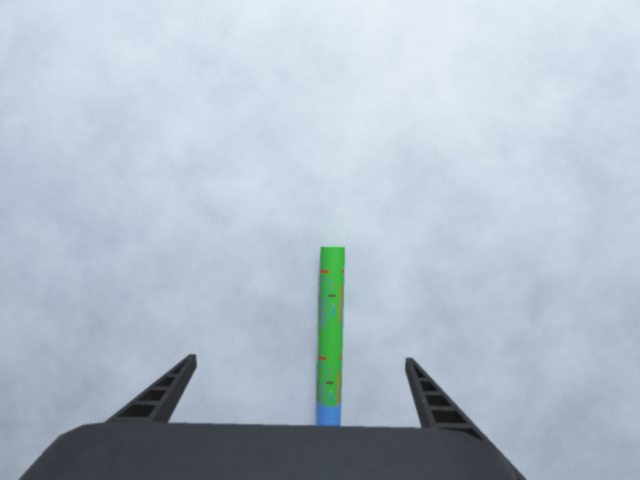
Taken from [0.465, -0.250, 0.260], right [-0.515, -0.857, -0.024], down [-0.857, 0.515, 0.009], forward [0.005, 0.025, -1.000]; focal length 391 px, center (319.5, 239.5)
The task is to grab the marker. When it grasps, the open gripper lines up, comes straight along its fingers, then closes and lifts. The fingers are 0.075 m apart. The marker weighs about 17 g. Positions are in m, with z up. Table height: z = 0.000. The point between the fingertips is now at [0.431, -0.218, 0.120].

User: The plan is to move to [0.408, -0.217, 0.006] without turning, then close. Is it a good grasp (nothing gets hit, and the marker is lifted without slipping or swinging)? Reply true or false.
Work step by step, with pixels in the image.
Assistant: Open fingertips: [272, 335] and [387, 337]
Their height above the table: 0.006 m
Way in: clear.
The fingers overlap it by 0.011 m from their tips.
Width at the pads: 0.015 m
Once gripped, the pads press on it head-on.
Weight: about 17 g
Center of mass: [330, 355]
The pads can hold that.
Answer: true

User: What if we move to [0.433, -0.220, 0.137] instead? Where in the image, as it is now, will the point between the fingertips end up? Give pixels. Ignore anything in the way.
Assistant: [300, 370]

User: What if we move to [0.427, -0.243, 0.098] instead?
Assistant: [360, 322]
